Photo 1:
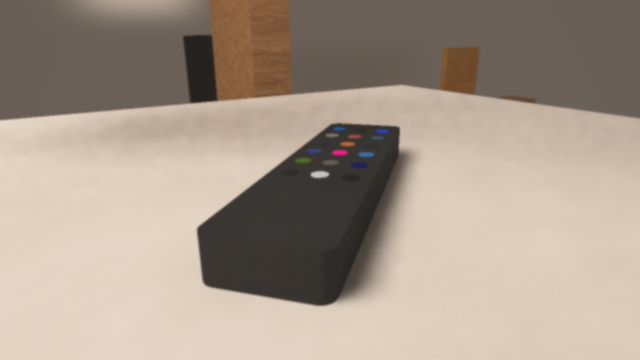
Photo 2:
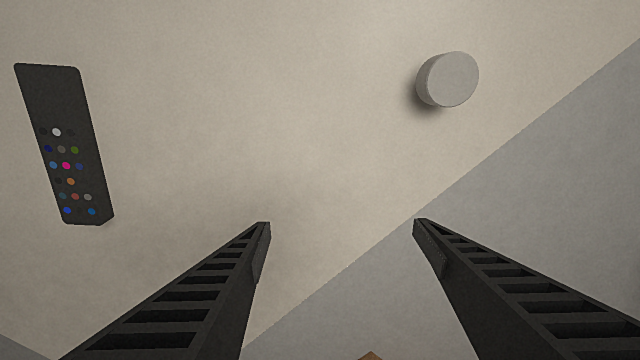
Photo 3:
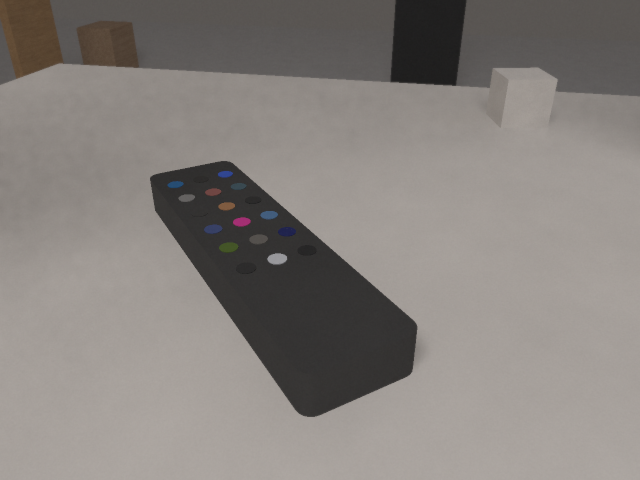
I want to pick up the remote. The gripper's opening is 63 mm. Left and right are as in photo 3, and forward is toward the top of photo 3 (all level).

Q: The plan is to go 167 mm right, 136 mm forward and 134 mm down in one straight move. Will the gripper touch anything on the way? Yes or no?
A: No
